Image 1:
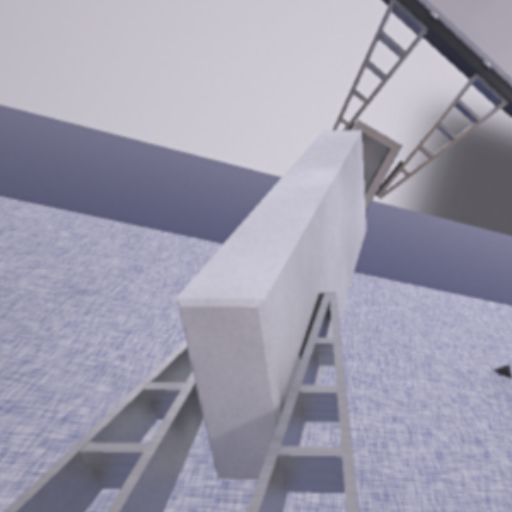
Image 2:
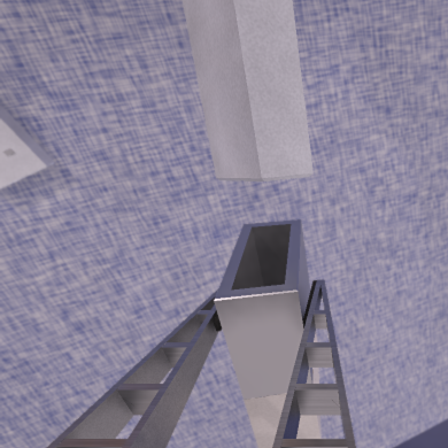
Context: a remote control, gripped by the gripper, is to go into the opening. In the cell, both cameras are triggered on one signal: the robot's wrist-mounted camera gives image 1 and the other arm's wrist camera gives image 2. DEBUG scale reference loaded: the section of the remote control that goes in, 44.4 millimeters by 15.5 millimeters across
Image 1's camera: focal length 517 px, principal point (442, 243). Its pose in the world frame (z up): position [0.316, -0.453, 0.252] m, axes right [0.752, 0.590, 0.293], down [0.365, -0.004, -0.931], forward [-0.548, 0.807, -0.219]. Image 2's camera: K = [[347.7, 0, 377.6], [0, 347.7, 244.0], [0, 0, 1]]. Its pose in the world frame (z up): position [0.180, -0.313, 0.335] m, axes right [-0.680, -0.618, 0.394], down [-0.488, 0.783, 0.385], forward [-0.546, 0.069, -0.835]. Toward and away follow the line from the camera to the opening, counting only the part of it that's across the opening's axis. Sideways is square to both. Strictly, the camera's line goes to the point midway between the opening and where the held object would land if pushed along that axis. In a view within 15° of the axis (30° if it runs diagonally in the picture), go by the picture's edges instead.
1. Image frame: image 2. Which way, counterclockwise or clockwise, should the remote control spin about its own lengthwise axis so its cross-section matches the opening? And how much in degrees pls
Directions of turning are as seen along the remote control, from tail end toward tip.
clockwise, 30 degrees

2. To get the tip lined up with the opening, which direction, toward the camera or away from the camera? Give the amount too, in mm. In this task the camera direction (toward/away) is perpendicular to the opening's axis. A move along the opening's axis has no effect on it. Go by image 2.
away, 1.4 mm

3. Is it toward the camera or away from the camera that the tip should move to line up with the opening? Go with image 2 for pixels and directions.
away

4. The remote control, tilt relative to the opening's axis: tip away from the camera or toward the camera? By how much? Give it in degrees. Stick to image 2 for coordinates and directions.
toward, 15 degrees

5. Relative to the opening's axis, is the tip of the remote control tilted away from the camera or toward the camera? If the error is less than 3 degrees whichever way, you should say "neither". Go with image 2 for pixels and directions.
toward

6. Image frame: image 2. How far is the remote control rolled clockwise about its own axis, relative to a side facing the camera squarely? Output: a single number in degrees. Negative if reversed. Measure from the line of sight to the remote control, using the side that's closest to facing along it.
-20

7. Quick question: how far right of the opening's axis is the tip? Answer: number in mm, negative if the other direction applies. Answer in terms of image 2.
+2.5
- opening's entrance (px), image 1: (353, 181)
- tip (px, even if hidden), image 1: (346, 181)
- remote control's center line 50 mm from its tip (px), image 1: (323, 227)
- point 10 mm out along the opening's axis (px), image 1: (352, 183)
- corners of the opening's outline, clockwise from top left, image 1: (361, 131), (391, 148), (346, 229), (316, 213)
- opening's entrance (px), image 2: (265, 251)
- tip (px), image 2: (259, 178)
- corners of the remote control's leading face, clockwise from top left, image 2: (220, 180), (256, 176), (309, 176), (264, 181)
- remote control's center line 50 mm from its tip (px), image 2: (232, 5)
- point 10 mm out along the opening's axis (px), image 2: (261, 227)
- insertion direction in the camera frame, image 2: [0.01, 0.88, 0.48]
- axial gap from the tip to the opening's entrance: 27.8 mm
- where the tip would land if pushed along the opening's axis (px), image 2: (273, 252)
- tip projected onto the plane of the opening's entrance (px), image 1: (349, 176)
